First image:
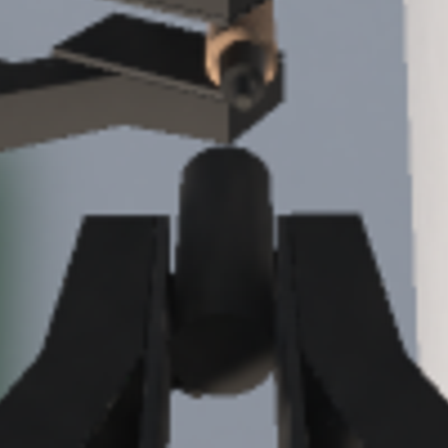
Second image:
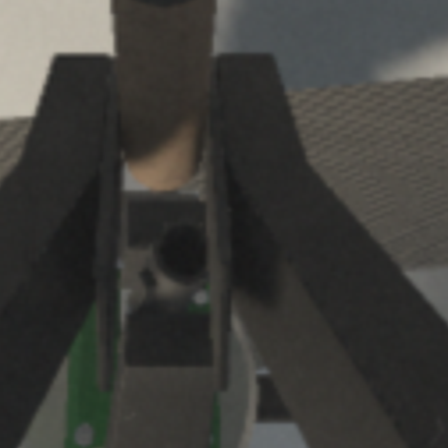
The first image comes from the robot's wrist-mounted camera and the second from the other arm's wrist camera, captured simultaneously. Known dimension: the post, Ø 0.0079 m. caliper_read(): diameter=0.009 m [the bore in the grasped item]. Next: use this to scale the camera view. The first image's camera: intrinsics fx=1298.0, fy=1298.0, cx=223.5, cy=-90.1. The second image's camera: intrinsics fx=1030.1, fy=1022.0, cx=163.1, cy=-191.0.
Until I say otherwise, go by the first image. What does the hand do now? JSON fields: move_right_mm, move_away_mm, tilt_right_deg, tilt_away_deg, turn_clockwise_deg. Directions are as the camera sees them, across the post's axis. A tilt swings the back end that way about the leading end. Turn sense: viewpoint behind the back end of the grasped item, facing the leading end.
{"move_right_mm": 2.6, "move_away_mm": 3.9, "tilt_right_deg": 1, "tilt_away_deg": -7, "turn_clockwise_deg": 0}
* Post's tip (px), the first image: (243, 102)
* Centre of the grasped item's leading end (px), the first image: (226, 181)
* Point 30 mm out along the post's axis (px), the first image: (246, 207)
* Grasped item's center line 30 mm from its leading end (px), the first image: (222, 355)
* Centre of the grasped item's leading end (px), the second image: (185, 250)
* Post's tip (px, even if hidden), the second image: (163, 182)
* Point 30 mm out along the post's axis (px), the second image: (163, 234)
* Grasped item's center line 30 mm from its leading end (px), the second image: (164, 291)
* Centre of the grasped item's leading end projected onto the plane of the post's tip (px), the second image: (188, 199)
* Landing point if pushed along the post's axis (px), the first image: (225, 79)
